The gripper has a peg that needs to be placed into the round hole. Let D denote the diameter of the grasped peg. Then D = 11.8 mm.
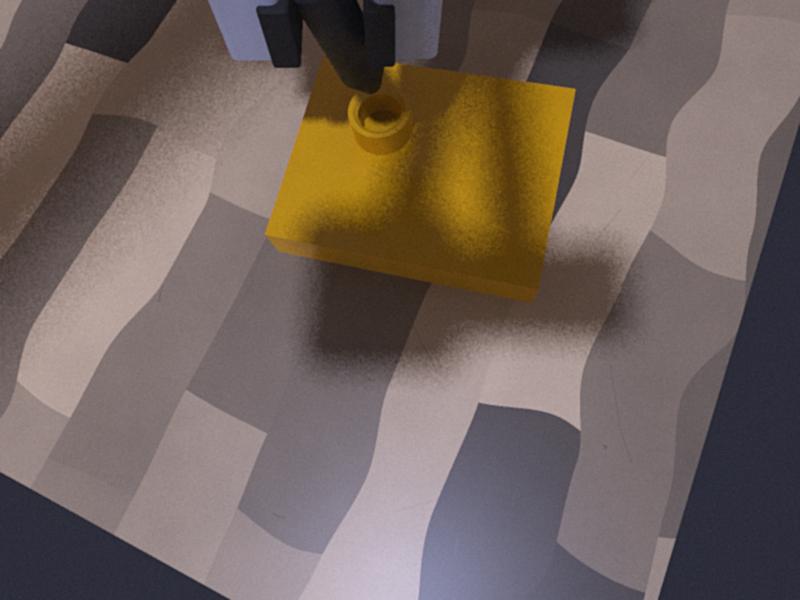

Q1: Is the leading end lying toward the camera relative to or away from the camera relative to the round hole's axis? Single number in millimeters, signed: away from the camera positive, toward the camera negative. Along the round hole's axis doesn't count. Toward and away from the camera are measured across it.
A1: -2.6
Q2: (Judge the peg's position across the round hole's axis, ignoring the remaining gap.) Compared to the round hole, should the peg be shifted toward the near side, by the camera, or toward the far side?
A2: Toward the far side, 2.6 mm.
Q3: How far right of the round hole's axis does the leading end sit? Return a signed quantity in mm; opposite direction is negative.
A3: -0.5
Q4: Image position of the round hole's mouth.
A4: [379, 110]
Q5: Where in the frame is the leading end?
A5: [372, 85]
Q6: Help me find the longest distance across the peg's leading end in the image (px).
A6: 20 px
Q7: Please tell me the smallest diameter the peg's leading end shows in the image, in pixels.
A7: 15 px
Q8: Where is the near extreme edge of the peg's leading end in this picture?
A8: [373, 93]
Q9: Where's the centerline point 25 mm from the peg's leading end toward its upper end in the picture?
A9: [332, 13]
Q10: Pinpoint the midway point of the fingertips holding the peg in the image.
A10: [335, 32]
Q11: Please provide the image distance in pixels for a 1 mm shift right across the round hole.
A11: 3.5
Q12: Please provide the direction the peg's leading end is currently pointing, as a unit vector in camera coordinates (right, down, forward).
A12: [0.29, 0.25, 0.92]
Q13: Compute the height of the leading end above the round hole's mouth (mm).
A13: 14.0 mm
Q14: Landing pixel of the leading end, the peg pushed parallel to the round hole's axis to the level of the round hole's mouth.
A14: [378, 118]
